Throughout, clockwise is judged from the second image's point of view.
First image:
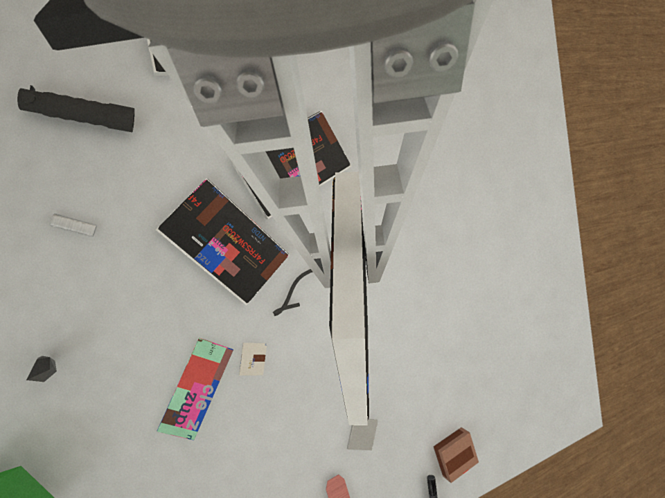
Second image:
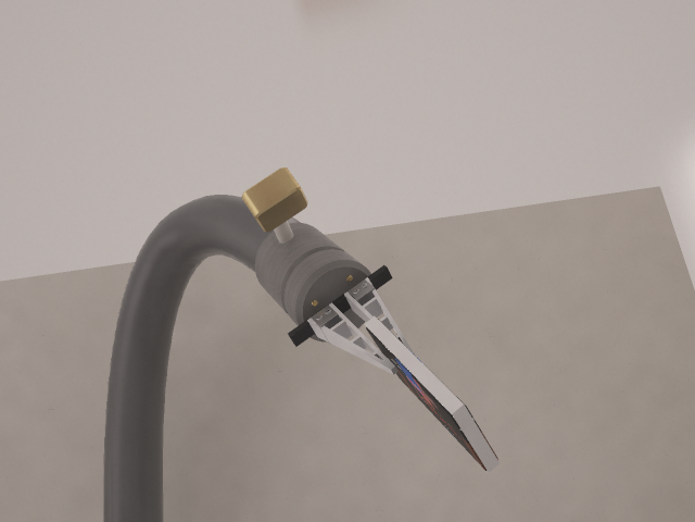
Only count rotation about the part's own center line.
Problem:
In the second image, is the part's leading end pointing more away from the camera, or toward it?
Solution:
Toward

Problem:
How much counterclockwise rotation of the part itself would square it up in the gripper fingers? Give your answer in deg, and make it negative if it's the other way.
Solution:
-4.9
